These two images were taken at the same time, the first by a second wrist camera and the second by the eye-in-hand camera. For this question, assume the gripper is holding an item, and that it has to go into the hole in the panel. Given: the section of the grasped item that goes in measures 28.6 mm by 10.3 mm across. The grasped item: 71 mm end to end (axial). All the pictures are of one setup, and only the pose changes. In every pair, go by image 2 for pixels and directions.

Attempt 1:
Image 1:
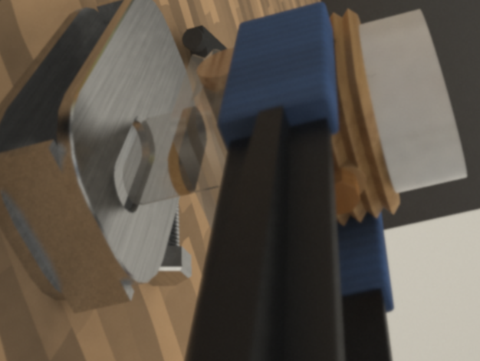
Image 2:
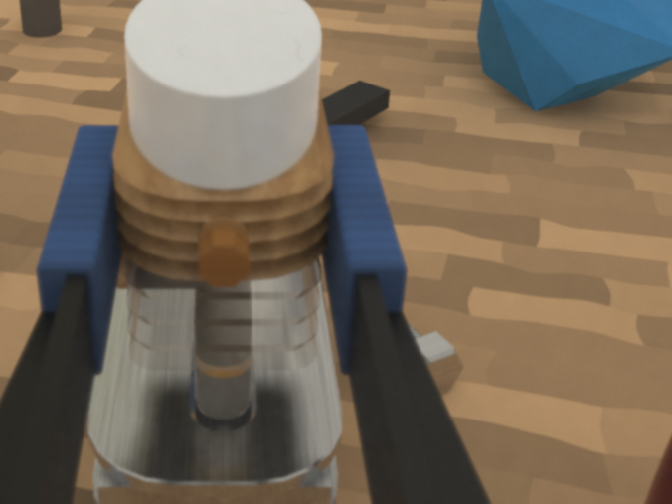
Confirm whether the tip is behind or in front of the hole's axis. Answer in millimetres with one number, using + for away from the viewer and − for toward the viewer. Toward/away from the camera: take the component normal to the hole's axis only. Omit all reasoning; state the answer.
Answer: 0
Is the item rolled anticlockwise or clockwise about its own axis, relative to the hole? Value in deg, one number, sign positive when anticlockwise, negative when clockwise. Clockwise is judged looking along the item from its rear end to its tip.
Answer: 0.0
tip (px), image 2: (222, 369)
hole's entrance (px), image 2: (222, 373)
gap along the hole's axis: 1 mm

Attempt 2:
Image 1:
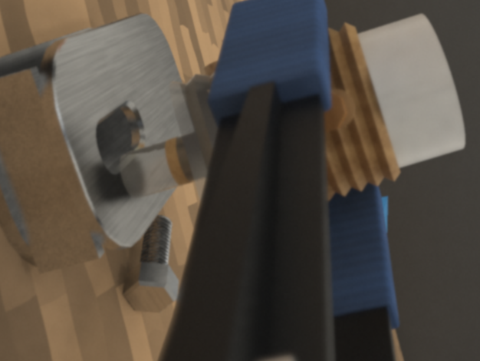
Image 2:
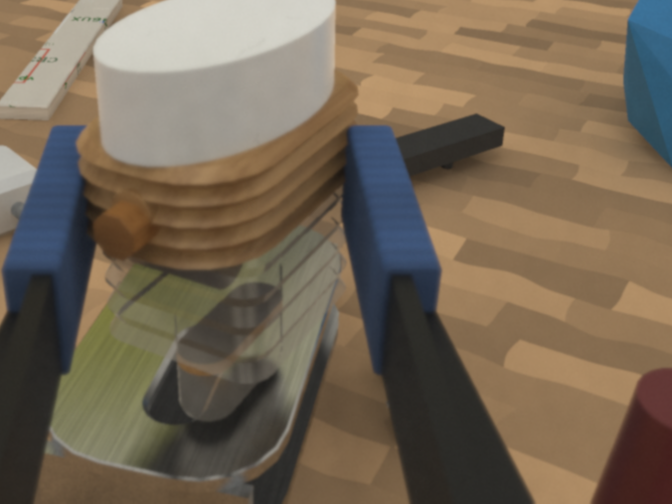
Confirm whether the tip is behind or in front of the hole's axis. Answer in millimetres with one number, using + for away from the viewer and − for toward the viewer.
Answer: -5
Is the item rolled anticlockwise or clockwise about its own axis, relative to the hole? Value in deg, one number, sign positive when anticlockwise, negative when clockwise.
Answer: -14.8
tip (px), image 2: (233, 377)
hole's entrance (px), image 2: (190, 370)
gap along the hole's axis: 3 mm

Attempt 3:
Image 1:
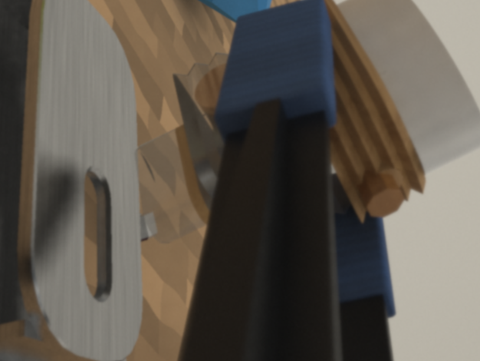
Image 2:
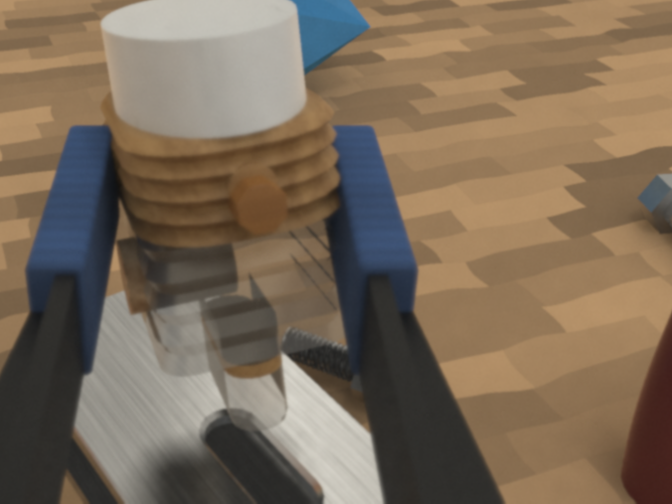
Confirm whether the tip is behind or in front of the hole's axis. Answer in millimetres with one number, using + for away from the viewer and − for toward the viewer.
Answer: 6
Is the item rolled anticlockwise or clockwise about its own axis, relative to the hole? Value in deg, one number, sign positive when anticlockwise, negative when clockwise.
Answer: -19.5
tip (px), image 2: (246, 390)
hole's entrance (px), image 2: (259, 461)
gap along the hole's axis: 12 mm

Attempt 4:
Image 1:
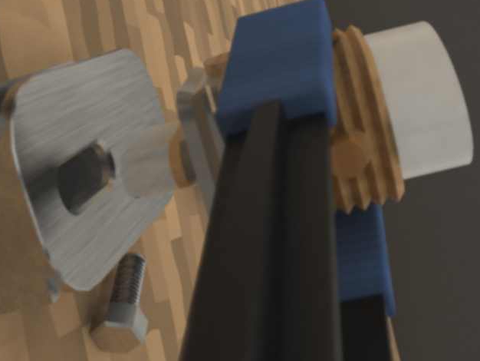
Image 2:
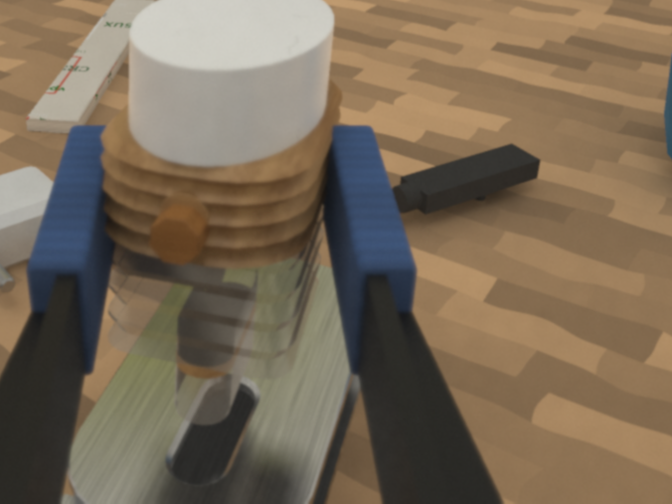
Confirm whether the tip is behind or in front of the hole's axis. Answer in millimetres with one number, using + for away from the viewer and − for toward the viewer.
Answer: 0
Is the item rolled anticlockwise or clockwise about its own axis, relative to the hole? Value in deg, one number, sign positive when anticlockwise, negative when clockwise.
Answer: 4.5
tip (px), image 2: (215, 379)
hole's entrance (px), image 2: (214, 425)
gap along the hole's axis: 12 mm
